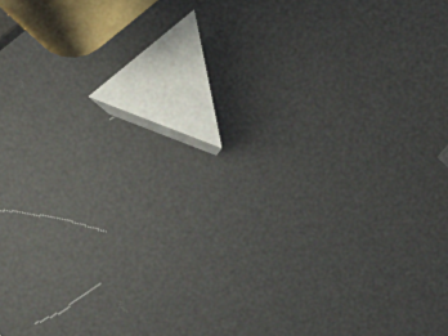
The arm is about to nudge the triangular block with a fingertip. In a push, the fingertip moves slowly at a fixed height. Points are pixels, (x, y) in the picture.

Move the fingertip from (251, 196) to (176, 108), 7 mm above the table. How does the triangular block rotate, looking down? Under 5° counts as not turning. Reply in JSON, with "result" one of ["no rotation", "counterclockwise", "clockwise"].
{"result": "no rotation"}
